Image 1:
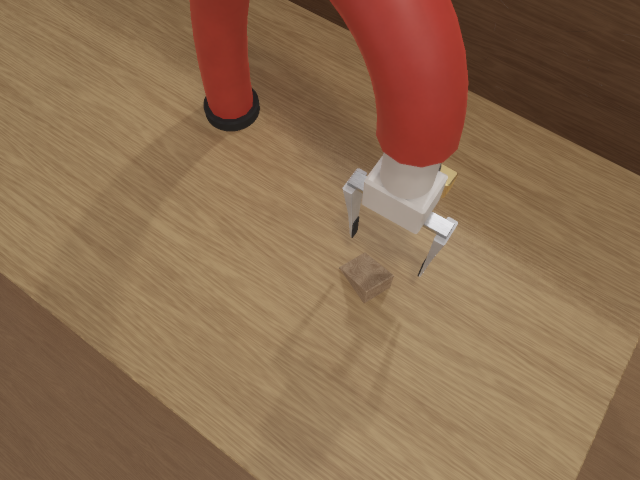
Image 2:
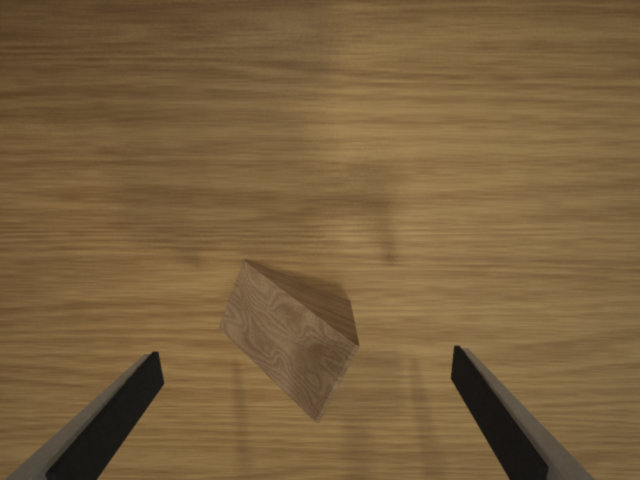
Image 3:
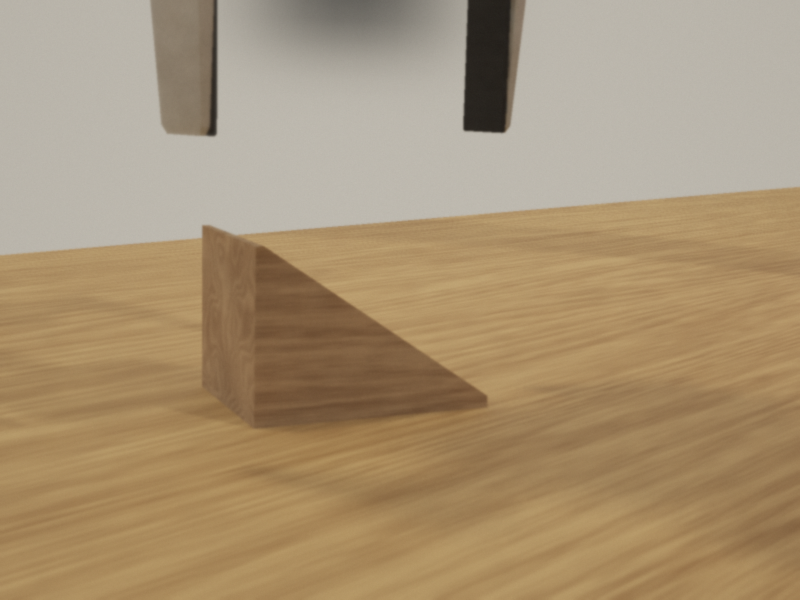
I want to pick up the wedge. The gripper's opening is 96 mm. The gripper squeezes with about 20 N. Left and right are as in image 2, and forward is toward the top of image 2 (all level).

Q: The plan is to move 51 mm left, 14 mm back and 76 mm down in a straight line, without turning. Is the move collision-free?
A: No.
